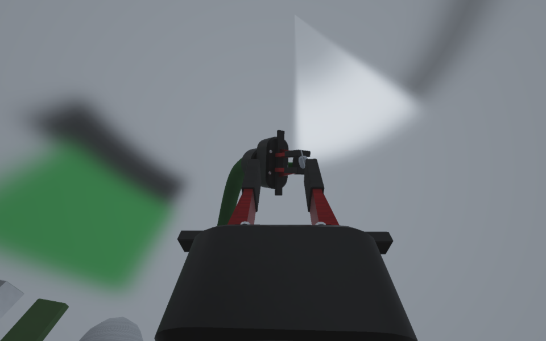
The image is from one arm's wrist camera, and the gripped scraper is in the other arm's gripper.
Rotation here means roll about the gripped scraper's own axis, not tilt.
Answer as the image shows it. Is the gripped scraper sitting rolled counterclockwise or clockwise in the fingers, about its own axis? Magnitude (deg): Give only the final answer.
counterclockwise, 17°
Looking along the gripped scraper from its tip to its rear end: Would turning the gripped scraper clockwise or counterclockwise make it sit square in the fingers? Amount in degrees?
clockwise, 17°
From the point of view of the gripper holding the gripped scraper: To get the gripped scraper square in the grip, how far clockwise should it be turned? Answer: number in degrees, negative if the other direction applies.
-17
